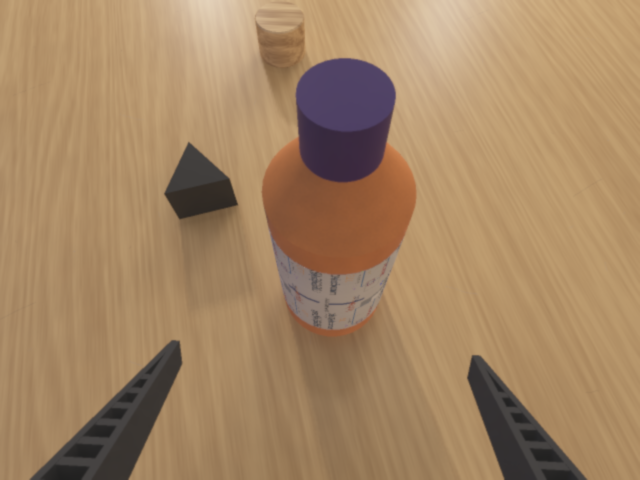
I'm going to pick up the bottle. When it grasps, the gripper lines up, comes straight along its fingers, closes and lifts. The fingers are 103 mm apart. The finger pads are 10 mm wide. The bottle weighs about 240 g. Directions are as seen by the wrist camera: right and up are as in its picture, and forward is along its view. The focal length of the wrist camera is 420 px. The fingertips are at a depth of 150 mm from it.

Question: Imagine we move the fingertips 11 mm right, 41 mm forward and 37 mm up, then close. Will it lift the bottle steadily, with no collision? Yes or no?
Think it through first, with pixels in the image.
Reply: Open fingertips: (235, 247) and (462, 257)
Their height above the table: 68 mm
Way in: clear.
The fingers overlap it by 32 mm from their tips.
Width at the pads: 57 mm
Once gripped, the pads press on it about 10° from head-on.
Weight: about 240 g
Center of mass: (335, 240)
The pads can hold that.
Answer: Yes

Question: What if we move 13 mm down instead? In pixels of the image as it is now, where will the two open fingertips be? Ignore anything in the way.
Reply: (181, 387) and (469, 401)
